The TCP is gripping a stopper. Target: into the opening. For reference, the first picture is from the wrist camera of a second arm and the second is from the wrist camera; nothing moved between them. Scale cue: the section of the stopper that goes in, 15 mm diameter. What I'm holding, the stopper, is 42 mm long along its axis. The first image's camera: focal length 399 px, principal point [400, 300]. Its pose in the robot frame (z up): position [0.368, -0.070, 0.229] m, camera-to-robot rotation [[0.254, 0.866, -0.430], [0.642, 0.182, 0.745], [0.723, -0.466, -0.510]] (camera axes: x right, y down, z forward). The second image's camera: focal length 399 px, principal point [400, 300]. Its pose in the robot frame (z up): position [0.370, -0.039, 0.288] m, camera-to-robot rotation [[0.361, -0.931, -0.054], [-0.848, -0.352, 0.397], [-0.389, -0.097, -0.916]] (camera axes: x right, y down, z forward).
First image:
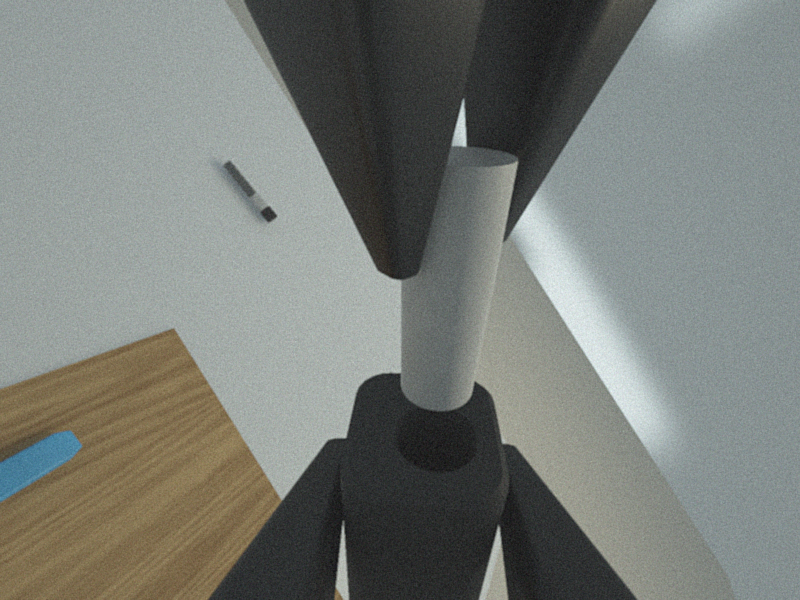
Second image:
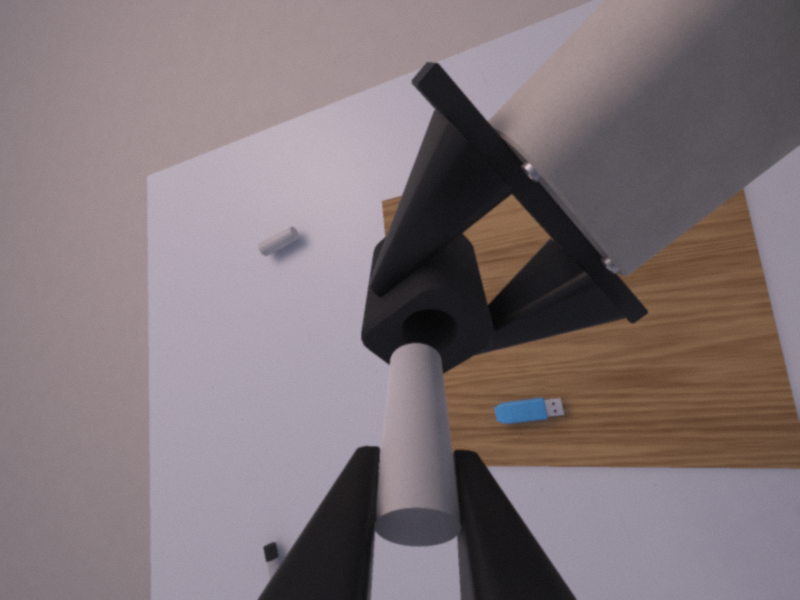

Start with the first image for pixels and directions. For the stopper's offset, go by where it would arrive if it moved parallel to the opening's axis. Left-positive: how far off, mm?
0.9 mm
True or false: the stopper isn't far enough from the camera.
False
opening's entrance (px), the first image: [436, 436]
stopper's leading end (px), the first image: [436, 384]
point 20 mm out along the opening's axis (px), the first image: [445, 350]
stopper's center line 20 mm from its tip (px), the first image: [445, 292]
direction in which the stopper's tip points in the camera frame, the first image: [-0.03, 0.87, 0.50]
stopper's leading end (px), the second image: [415, 361]
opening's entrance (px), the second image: [429, 331]
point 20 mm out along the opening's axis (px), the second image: [432, 387]
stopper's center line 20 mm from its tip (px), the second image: [416, 426]
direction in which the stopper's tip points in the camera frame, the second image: [0.02, -0.61, 0.80]
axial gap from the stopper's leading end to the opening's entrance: 7.7 mm
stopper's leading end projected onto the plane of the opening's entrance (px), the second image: [415, 341]
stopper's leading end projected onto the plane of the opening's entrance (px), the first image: [433, 414]
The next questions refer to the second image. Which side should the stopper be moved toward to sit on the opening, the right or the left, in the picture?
right
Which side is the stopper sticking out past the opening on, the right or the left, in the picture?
left
